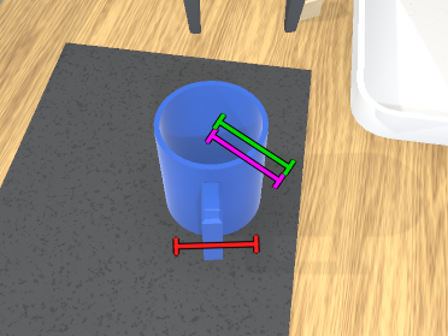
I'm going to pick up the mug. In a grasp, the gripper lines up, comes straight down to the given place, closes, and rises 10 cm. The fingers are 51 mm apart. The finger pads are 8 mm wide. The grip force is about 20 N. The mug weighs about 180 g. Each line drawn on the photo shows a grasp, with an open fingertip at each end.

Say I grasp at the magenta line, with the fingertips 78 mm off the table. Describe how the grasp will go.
It's held firmly, and lifts cleanly.
